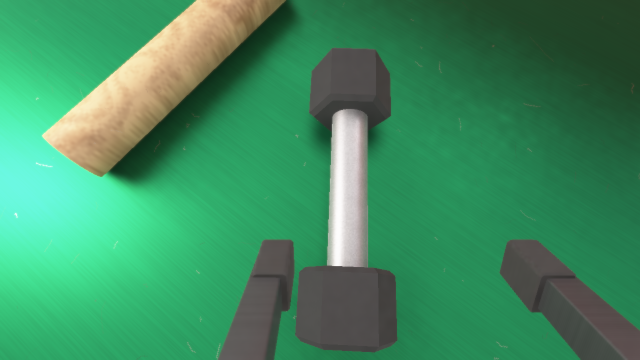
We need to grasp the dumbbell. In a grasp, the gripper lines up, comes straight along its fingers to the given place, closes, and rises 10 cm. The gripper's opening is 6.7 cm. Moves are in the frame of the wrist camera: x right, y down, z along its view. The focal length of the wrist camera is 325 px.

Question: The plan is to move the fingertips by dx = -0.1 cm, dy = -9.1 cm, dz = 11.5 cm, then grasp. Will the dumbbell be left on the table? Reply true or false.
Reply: true

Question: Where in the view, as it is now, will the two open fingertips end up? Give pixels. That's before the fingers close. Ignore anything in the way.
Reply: (305, 82) and (404, 82)

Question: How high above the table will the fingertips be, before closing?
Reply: 3.5 cm
